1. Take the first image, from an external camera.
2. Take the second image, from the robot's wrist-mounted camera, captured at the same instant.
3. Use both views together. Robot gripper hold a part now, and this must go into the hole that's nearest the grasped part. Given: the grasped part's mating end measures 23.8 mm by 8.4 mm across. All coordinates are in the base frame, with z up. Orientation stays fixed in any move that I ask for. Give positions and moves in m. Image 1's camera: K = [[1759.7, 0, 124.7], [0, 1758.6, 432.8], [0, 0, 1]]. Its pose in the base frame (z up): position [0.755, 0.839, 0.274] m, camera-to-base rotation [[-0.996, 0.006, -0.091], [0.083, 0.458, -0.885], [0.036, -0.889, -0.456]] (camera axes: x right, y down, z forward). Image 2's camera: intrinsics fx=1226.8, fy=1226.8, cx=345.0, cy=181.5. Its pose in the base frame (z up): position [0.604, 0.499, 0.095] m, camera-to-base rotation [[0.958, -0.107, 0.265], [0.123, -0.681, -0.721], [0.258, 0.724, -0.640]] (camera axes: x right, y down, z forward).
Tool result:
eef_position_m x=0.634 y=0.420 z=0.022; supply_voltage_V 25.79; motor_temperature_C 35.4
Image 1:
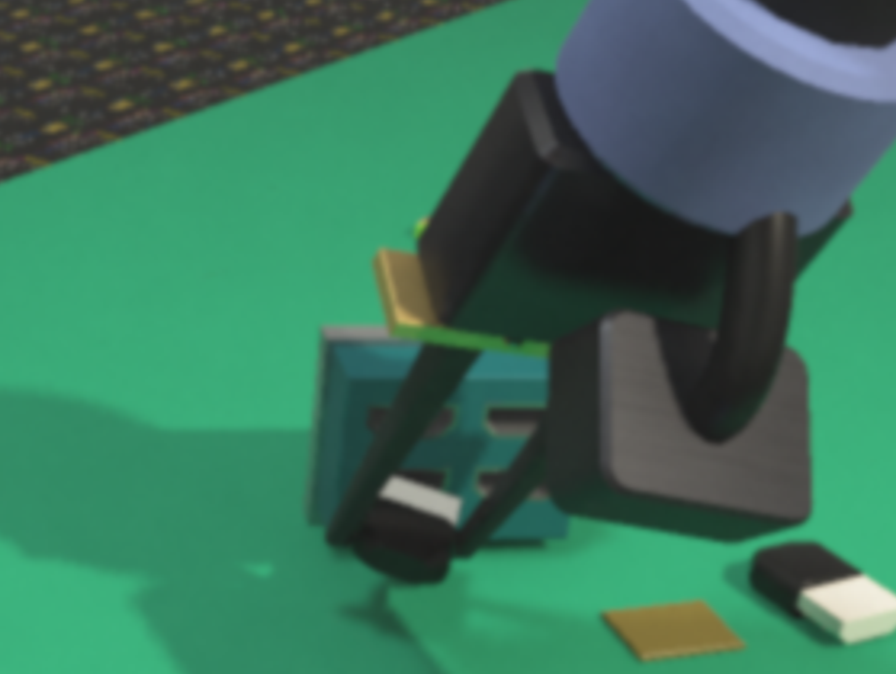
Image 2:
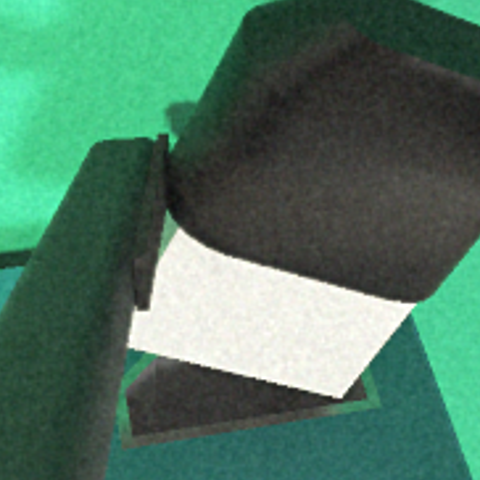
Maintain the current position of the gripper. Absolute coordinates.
x=0.634 y=0.420 z=0.022
